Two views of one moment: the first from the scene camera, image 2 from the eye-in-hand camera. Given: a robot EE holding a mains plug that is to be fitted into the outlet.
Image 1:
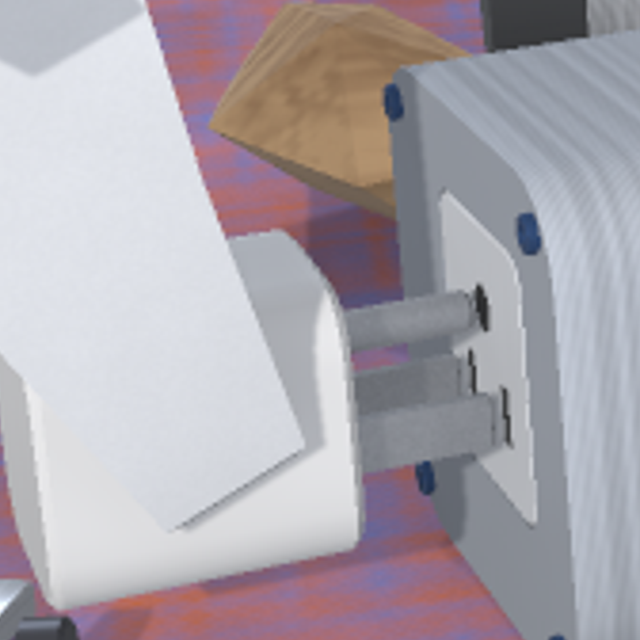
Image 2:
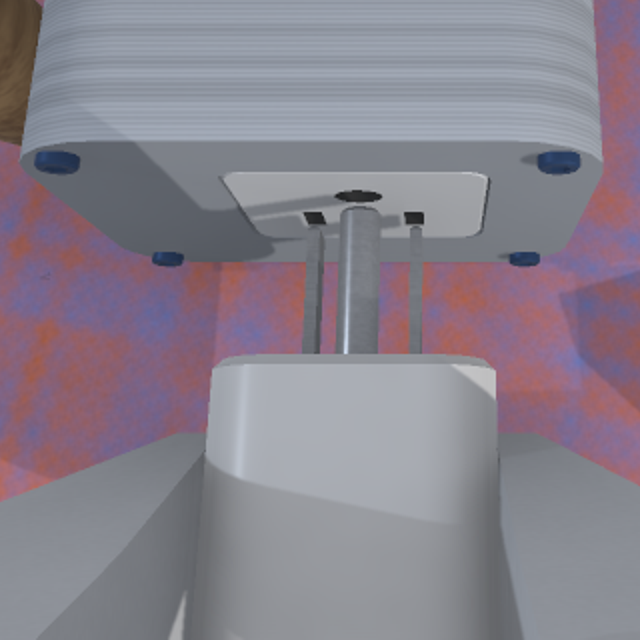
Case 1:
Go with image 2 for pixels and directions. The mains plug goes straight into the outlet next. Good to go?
Yes. It's lined up and straight, so slide it straight in.
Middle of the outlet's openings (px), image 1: (486, 355)
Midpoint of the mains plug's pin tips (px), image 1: (472, 357)
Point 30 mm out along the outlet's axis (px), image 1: (229, 405)
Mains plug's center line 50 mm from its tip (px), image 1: (34, 441)
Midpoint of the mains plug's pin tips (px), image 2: (363, 221)
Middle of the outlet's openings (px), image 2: (362, 208)
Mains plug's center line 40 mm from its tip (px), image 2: (353, 586)
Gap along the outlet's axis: 0.002 m
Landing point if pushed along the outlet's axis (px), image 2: (364, 208)
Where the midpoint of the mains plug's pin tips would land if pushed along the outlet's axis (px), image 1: (487, 354)
